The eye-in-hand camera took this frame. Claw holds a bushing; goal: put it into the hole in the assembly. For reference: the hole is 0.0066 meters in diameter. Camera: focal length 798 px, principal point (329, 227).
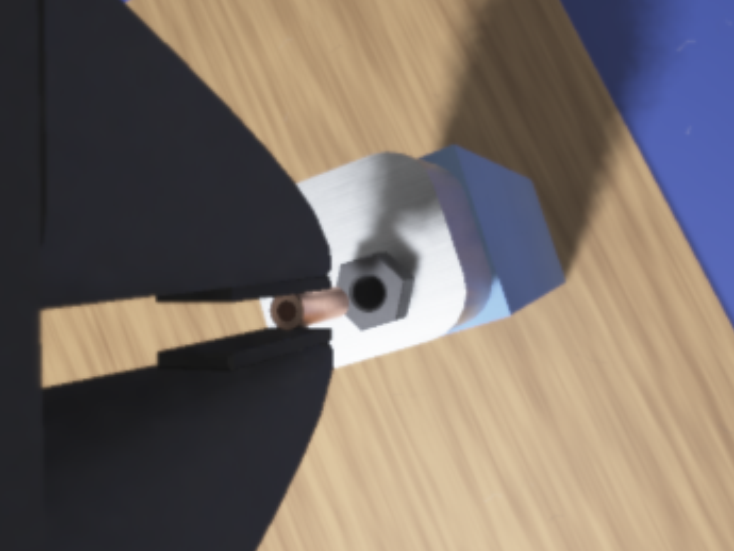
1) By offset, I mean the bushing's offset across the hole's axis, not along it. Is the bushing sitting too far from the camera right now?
Yes
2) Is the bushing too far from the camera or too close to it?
Too far from the camera, by 3.2 mm.
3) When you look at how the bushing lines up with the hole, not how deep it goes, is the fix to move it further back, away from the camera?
No
